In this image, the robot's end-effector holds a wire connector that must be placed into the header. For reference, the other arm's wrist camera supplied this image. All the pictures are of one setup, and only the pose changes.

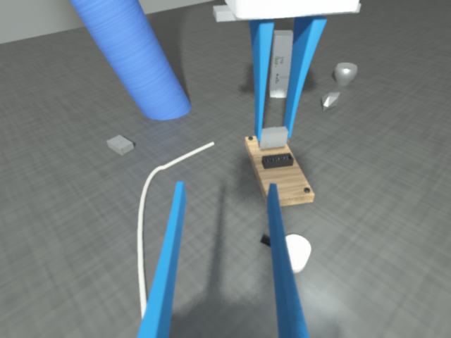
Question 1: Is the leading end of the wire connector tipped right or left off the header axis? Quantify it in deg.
0°
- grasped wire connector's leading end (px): [271, 145]
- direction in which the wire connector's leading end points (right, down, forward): [0.02, 0.74, 0.67]

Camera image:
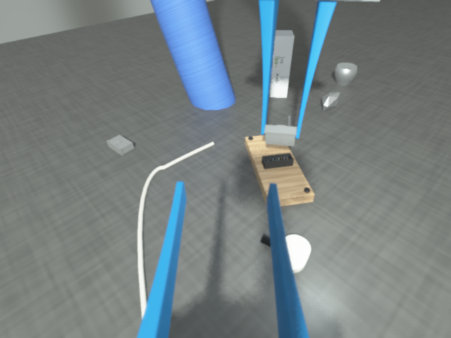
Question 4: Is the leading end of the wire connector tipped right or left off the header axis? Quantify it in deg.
right, 3°
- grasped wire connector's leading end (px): [280, 141]
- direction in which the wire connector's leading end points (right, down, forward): [0.14, 0.55, 0.82]

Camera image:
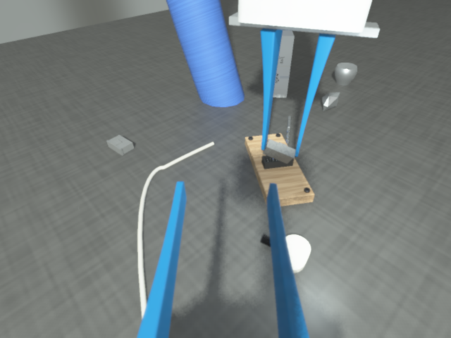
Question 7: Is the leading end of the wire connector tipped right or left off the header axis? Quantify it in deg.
left, 15°
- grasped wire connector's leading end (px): [275, 155]
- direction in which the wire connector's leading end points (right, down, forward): [-0.14, 0.31, 0.94]

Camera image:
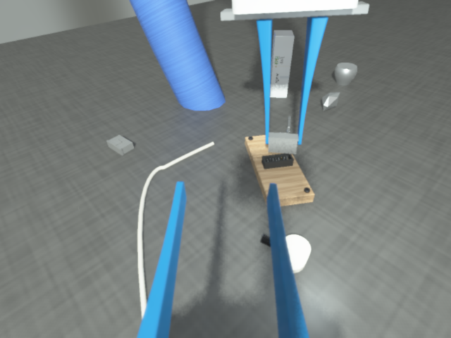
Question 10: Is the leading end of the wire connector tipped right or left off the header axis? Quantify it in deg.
right, 3°
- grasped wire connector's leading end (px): [282, 150]
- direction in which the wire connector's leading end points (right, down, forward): [0.08, 0.76, 0.65]

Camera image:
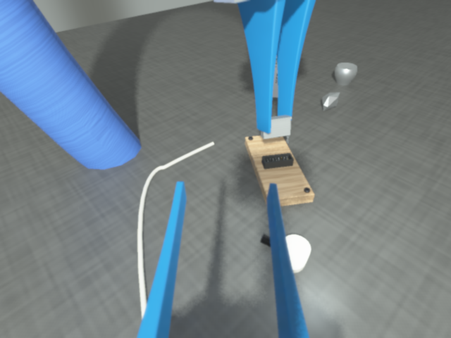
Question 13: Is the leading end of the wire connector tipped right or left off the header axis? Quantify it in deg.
right, 6°
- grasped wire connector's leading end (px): [275, 135]
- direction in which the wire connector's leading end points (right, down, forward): [0.08, 0.90, 0.42]

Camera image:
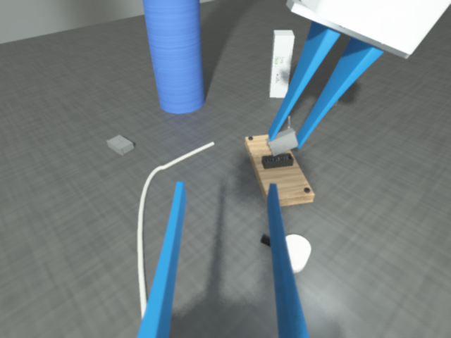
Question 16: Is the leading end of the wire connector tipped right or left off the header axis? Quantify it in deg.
right, 22°
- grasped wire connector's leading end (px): [284, 149]
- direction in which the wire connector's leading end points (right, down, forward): [0.38, 0.75, 0.53]
